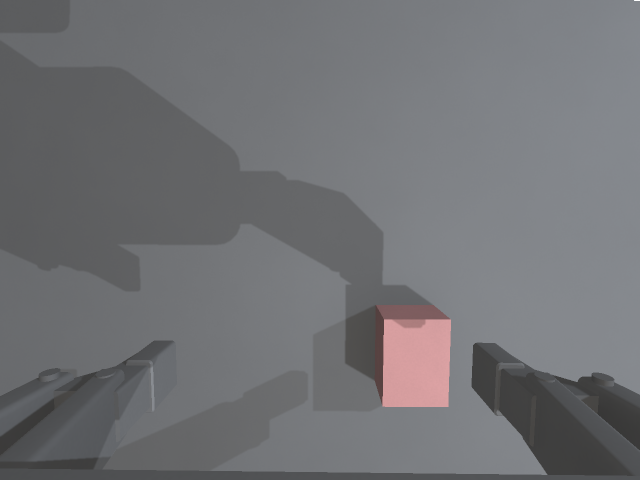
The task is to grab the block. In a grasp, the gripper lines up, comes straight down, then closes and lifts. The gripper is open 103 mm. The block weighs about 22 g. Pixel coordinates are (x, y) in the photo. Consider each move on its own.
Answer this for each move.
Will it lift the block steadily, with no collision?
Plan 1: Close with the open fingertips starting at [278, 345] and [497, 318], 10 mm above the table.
Yes.
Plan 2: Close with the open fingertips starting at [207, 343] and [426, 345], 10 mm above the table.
No.
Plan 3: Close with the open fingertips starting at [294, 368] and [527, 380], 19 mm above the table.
Yes.
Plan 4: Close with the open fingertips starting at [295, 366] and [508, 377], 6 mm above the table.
Yes.
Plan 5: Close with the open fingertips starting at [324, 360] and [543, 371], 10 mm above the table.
Yes.
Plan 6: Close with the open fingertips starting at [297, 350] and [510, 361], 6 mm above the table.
Yes.
